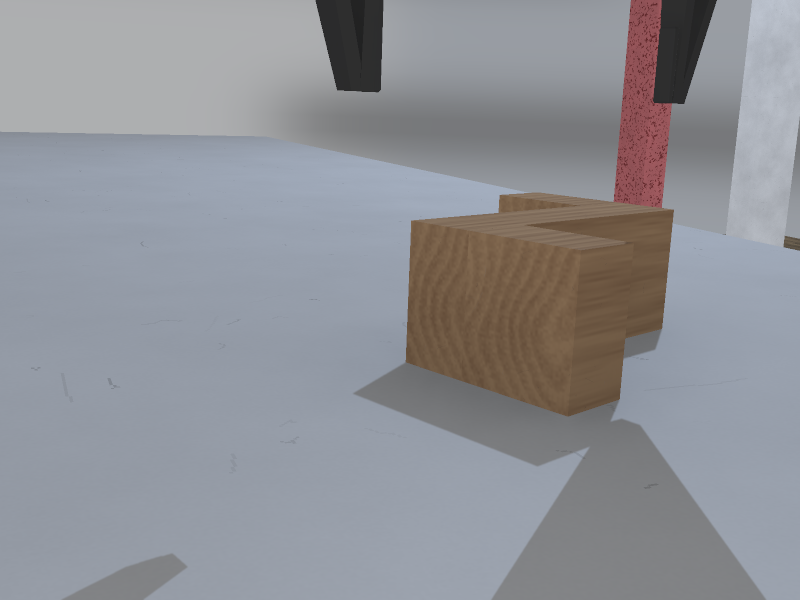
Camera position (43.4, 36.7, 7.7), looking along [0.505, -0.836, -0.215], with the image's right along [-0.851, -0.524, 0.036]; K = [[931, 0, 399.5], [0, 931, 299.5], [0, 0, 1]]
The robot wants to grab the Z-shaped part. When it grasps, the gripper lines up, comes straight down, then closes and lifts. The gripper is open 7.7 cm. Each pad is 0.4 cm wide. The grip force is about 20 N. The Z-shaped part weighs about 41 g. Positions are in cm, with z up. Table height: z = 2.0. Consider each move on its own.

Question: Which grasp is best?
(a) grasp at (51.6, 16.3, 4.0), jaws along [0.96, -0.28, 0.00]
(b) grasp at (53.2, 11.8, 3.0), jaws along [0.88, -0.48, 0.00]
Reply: (a)

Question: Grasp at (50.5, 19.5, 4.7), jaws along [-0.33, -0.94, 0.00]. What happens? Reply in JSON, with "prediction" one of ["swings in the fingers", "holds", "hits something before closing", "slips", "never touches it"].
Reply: {"prediction": "holds"}

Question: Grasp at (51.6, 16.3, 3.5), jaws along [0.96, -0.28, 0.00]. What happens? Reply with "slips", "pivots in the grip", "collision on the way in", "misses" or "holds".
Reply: holds

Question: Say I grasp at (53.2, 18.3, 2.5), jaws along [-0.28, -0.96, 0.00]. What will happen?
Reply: A finger hits the Z-shaped part on the way in.

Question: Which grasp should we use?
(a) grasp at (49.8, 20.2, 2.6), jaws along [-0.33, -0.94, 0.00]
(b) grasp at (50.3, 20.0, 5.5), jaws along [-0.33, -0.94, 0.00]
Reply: (a)

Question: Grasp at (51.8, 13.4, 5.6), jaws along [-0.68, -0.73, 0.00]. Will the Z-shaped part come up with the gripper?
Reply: No

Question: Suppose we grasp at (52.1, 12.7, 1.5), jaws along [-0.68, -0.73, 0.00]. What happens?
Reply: A finger hits the table on the way in.

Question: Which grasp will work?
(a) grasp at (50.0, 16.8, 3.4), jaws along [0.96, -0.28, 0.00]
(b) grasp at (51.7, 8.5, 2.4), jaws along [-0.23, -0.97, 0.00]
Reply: (a)
